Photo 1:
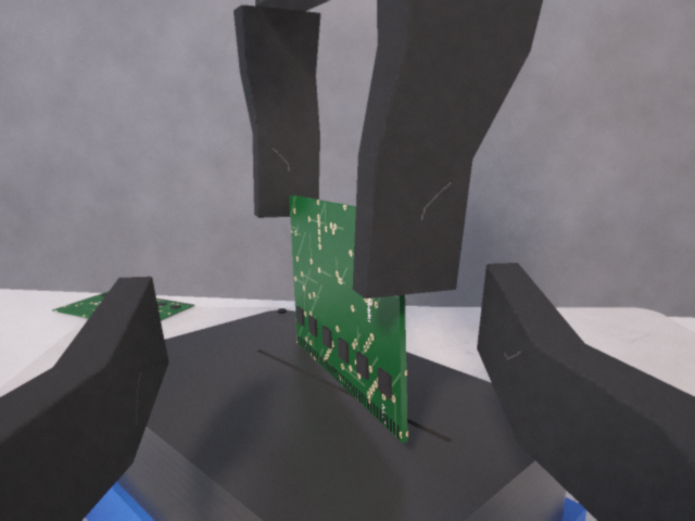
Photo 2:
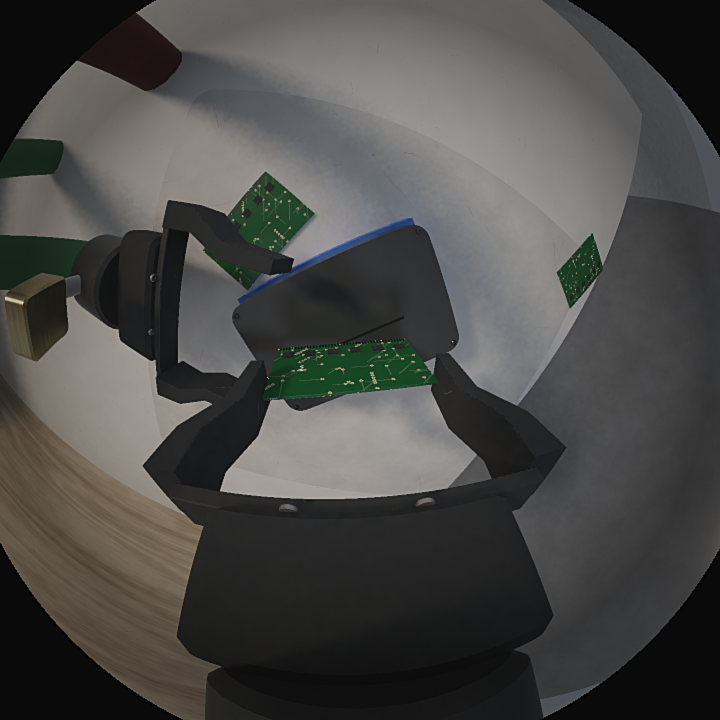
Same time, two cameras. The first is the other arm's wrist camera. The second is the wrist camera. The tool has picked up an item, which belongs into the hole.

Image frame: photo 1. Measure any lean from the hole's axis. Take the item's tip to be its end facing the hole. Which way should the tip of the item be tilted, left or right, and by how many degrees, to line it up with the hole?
Left, 3 degrees

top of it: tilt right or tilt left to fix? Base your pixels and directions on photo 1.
right

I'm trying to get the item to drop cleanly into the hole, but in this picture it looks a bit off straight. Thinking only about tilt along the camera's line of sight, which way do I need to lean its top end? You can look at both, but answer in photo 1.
Toward the camera

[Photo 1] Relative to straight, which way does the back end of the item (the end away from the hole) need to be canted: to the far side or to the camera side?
Camera side

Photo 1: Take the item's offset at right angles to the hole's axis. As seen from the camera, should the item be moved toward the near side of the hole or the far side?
far

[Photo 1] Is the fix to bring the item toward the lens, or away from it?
Away from the lens, 1.8 mm.

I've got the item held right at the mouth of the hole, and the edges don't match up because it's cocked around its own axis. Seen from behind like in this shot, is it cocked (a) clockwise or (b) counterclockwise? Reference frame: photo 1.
a

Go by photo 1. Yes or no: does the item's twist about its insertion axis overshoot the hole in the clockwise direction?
Yes

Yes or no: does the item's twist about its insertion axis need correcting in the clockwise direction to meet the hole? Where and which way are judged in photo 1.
No
